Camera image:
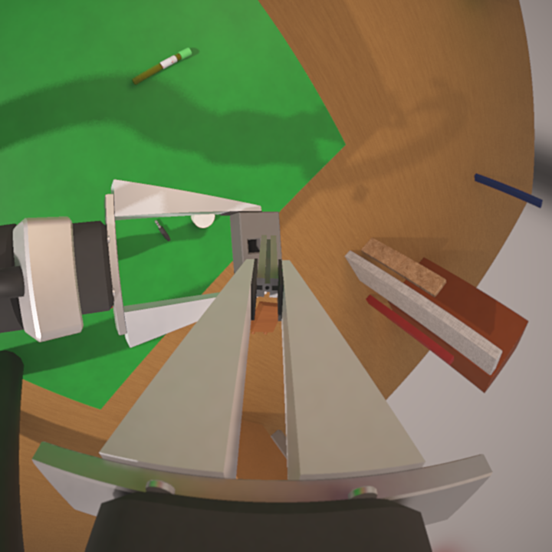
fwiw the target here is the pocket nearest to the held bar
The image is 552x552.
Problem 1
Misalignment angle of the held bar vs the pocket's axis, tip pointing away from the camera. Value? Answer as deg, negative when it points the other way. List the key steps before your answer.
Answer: Tip at (268, 242)
50 mm back along its center line: (267, 270)
If it were straight, that would be at (309, 240)
The difference has a component of 35.5 px toward the camera
At about 1.61 px/mm, that's 35.5 / 1.61 = 22.0 mm
Its back end leans asin(22.0 / 50) = 26° that way, so its tip points away from the camera
Answer: 26

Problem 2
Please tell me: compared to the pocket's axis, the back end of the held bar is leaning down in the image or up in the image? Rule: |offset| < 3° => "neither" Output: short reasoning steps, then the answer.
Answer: Tip at (268, 242)
50 mm back along its center line: (267, 270)
If it were straight, that would be at (309, 240)
The difference has a component of 29.0 px down in the image
At about 1.85 px/mm, that's 29.0 / 1.85 = 15.7 mm
Its back end leans asin(15.7 / 50) = 18° that way, so its tip points up in the image
Answer: Down

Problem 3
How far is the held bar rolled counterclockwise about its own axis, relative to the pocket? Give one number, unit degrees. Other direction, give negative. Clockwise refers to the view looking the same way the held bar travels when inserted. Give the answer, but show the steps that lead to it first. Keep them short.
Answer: Across its tip, its midline runs from (261, 241) to (275, 242)
Matched to the pocket, that would run from (261, 242) to (275, 242)
So it's rolled about 2° clockwise
Answer: -2

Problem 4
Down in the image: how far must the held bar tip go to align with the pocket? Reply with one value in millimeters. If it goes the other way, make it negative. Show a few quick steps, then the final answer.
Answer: Tip at (268, 242), pocket at (254, 245)
Gap along the axis ≈ 26.0 mm
Pushed straight in, it lands at (253, 243)
Its miss has a component of 3.0 px up in the image
Scale that way ≈ 1.31 px/mm
Offset = 3.0 / 1.31 = 2.3 mm
Answer: 2.3

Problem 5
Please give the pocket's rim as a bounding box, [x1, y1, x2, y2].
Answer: [247, 238, 261, 253]

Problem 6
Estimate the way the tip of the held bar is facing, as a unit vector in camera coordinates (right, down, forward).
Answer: [0.01, -0.41, 0.91]

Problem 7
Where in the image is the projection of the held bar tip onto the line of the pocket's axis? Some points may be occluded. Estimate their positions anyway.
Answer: (269, 245)
